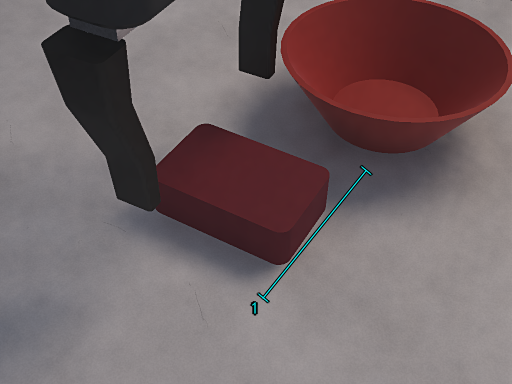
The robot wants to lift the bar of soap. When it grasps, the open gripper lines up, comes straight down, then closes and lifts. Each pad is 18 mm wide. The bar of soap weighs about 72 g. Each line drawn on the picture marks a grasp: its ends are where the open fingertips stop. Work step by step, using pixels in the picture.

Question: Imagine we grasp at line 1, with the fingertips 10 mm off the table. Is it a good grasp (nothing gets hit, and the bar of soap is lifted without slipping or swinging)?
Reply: Open fingertips: (263, 297) and (366, 170)
Way in: a finger hits the bowl at (360, 110).
Answer: No.
